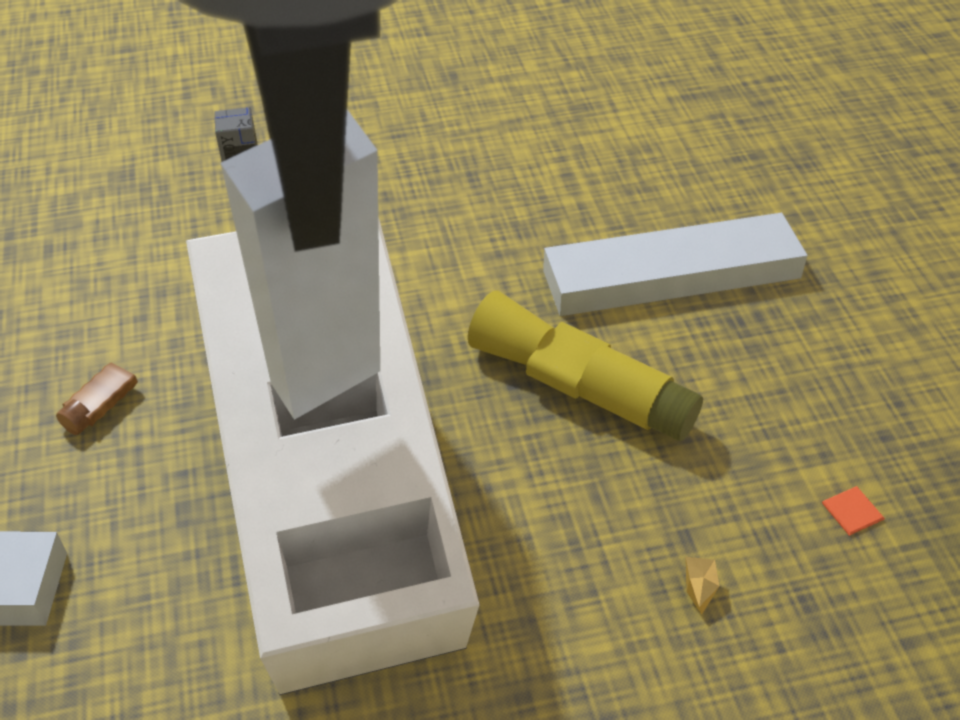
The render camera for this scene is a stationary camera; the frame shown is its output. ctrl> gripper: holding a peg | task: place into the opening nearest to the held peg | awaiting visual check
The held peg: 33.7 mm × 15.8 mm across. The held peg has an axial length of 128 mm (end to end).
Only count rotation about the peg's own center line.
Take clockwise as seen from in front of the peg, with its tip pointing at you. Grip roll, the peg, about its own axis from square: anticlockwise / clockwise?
Clockwise

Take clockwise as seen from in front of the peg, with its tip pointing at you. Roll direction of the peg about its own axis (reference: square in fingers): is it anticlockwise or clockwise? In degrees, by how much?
Clockwise, 19°

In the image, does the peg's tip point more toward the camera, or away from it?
Away

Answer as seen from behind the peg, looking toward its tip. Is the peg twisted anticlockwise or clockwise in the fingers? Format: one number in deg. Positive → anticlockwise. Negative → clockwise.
19
